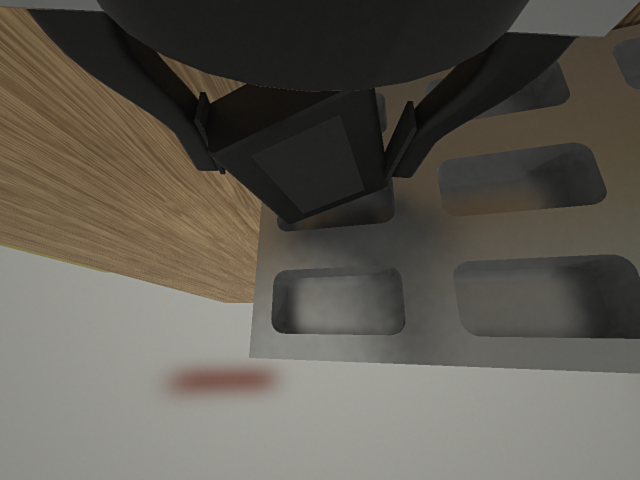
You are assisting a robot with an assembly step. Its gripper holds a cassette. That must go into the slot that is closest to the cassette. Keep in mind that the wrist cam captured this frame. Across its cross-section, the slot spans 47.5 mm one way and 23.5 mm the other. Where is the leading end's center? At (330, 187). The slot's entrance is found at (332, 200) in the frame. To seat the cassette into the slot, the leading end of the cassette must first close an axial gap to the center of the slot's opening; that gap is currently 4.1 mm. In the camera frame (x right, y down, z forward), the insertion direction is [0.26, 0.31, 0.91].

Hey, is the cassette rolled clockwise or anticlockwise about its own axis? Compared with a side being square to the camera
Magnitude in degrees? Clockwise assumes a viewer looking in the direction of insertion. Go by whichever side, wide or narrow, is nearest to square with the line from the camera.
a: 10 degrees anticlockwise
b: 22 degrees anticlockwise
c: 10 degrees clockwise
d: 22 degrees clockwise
c
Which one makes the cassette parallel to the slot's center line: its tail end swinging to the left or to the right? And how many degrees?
4 degrees right
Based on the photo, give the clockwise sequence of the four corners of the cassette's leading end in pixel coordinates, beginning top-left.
(280, 189), (374, 149), (388, 185), (287, 224)
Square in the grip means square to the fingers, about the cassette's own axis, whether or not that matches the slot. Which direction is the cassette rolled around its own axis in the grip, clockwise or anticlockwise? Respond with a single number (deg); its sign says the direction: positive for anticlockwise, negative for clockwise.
15
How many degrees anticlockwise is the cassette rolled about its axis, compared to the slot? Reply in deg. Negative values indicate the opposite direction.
14
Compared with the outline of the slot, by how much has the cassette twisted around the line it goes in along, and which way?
Anticlockwise, 14°.
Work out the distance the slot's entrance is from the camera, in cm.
11.1 cm
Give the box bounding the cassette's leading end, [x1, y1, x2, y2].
[280, 149, 388, 224]
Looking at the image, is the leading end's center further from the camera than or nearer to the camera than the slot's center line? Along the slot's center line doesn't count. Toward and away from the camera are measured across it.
further
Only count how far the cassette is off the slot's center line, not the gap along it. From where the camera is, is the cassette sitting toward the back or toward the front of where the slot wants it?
back
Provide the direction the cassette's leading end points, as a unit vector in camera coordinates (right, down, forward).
[0.33, 0.30, 0.89]
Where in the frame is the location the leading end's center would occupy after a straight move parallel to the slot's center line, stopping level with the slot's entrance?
(332, 192)
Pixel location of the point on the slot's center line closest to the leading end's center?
(330, 195)
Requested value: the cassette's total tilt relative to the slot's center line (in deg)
4
